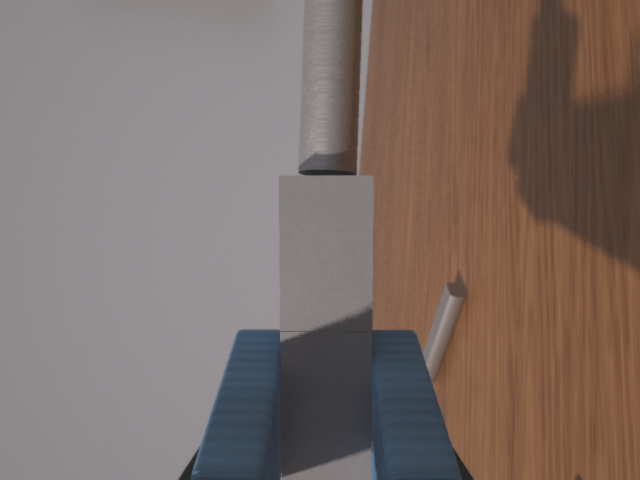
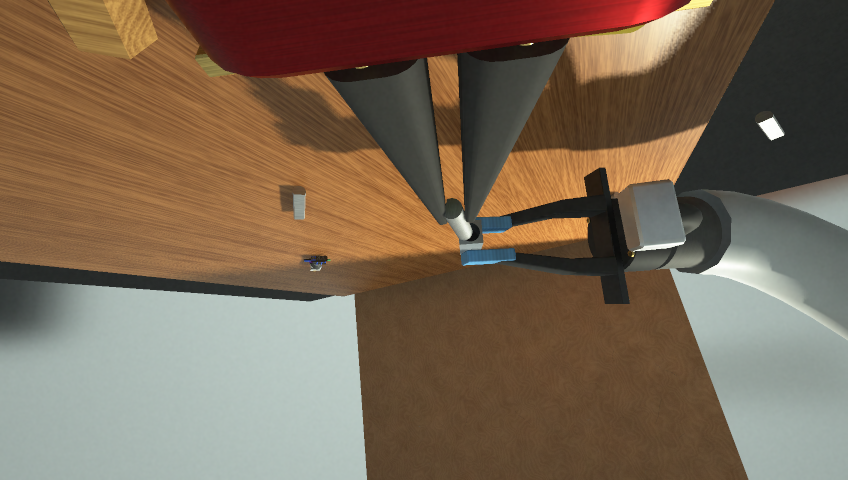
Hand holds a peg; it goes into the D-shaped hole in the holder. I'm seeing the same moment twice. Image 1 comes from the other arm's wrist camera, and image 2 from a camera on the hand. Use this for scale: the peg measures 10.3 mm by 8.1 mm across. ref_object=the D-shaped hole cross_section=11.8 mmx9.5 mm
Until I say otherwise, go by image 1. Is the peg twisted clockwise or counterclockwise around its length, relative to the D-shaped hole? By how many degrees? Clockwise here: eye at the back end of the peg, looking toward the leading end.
Clockwise, 13°
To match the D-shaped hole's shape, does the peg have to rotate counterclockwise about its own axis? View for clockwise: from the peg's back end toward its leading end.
Yes
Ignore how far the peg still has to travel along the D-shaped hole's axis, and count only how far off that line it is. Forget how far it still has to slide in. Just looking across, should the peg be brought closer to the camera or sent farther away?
closer
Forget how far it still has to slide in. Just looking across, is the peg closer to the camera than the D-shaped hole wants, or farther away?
farther away
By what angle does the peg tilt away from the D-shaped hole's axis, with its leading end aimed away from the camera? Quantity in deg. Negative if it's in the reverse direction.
-6
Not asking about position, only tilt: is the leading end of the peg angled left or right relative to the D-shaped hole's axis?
Left
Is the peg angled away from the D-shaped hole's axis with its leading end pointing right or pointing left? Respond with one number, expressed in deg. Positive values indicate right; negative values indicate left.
-2
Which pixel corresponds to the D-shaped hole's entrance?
(326,176)
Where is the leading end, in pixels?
(327,173)
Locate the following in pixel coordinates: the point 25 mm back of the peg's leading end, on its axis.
(332,32)
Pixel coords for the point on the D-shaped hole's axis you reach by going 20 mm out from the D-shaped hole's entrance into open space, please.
(326,54)
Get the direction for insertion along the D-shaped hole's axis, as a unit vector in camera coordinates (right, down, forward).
[0.00, 1.00, 0.10]
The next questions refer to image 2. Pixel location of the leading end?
(464,232)
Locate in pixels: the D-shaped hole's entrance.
(470,232)
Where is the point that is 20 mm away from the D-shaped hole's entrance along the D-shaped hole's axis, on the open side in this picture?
(471,225)
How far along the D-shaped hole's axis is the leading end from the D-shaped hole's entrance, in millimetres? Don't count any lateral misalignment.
0.5 mm
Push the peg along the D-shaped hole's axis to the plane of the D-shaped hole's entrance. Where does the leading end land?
(464,232)
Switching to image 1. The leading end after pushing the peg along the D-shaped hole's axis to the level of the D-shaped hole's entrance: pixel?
(327,176)
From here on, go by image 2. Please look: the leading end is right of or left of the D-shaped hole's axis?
Left
